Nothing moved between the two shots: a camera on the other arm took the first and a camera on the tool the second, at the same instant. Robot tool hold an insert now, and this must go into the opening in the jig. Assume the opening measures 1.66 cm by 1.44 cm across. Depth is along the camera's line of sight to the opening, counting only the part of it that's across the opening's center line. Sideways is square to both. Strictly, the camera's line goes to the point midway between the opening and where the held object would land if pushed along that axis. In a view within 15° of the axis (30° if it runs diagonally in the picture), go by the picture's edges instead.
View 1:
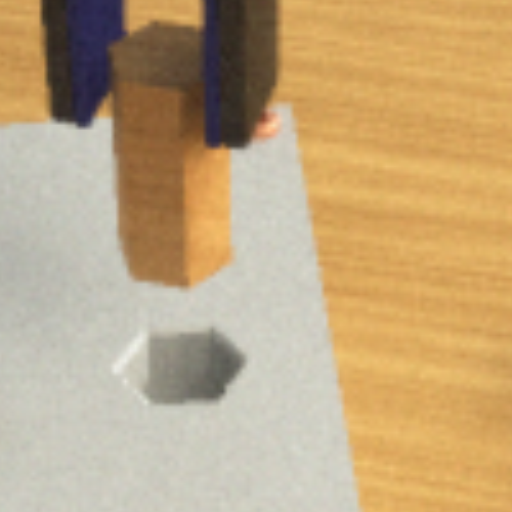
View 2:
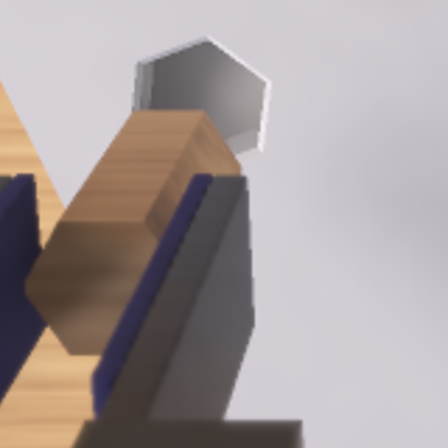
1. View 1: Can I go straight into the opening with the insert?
No. Turn the insert 21° anticlockwise, as seen from its tail end. Then push it straight in.
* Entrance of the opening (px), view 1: [180, 364]
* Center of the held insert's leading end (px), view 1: [175, 252]
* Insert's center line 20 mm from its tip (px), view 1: [169, 125]
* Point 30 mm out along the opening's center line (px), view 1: [171, 180]
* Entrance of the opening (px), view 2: [200, 108]
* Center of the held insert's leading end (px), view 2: [172, 168]
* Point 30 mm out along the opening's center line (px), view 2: [151, 210]
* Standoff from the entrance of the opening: 19 mm
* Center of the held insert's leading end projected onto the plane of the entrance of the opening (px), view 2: [200, 108]
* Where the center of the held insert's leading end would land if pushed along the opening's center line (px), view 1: [180, 363]
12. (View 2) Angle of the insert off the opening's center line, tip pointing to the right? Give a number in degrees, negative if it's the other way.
1
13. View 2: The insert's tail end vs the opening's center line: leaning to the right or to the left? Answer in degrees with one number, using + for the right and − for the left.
-1
